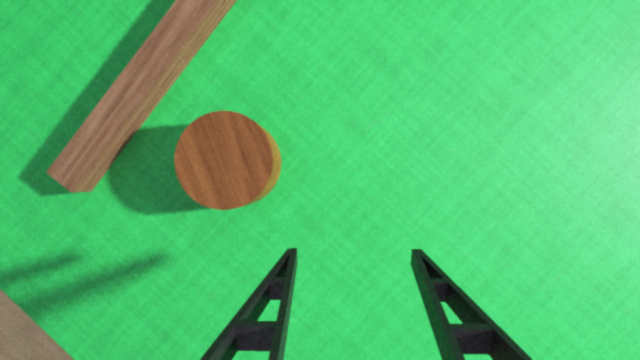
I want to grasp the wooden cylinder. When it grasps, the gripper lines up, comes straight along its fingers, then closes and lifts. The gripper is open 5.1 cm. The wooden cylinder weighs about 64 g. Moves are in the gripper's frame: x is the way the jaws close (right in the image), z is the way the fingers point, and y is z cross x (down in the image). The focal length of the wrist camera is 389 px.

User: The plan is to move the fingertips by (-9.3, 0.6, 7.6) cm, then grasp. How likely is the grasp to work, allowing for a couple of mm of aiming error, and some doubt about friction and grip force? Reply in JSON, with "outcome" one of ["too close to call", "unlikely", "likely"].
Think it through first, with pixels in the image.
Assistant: Open fingertips: (164, 201) and (242, 201)
Their height above the table: 2.0 cm
Way in: a finger hits the wooden cylinder at (235, 208).
Answer: {"outcome": "unlikely"}

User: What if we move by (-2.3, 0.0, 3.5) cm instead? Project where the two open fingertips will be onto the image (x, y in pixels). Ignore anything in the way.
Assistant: (260, 221) and (355, 221)

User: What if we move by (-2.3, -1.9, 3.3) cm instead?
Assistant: (257, 189) and (356, 190)

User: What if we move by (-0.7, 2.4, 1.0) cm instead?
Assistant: (286, 286) and (389, 287)

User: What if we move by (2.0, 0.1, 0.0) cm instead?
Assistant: (342, 258) and (456, 259)

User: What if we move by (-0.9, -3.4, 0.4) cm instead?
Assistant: (275, 183) and (394, 183)

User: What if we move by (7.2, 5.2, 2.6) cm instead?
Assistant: (434, 313) and (527, 314)

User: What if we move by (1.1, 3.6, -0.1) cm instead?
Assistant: (321, 322) and (428, 324)

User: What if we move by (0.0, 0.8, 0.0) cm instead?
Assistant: (297, 270) and (409, 271)
